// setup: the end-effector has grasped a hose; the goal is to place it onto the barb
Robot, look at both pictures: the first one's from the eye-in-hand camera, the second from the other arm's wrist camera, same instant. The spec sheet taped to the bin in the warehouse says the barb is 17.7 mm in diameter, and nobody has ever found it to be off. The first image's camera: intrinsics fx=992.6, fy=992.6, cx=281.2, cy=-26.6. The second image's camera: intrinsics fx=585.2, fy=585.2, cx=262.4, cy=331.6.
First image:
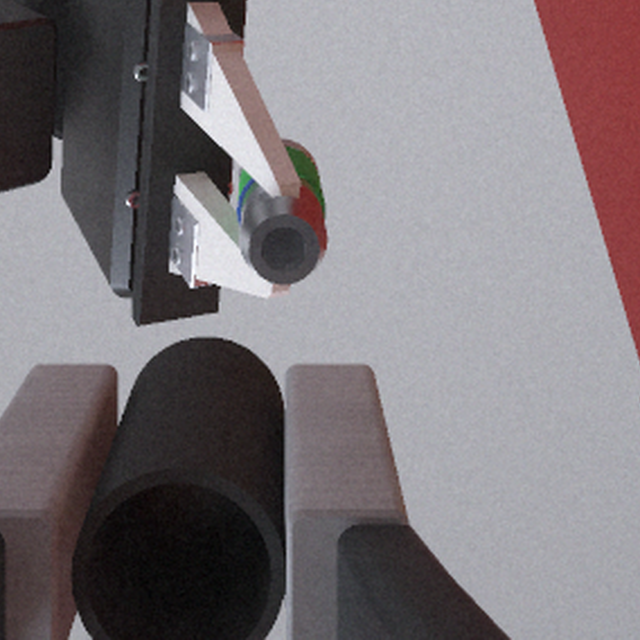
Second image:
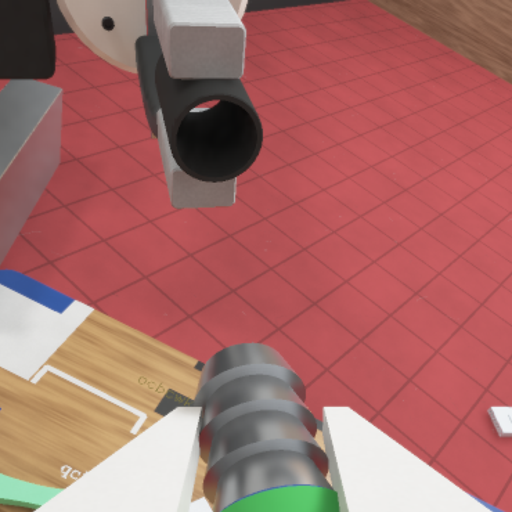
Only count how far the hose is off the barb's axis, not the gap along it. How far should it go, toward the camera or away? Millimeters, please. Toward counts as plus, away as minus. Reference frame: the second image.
-10 mm
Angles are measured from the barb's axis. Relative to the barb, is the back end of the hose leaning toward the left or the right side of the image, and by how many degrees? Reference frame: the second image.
Toward the left side, 2 degrees
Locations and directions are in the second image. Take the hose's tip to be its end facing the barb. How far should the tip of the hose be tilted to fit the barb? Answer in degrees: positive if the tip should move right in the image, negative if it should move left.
-2°
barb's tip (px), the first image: [284, 249]
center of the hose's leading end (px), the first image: [206, 414]
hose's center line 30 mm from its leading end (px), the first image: [184, 544]
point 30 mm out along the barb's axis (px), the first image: [288, 307]
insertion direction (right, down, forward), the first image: [-0.02, -0.03, 1.00]
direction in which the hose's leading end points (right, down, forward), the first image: [0.00, 0.00, 1.00]
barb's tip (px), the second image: [243, 373]
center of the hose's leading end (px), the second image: [217, 140]
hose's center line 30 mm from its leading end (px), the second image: [197, 86]
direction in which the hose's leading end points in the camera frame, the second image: [0.22, 0.69, -0.69]
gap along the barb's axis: 59 mm
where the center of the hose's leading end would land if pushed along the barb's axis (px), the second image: [270, 318]
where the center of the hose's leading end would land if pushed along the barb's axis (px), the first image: [223, 267]
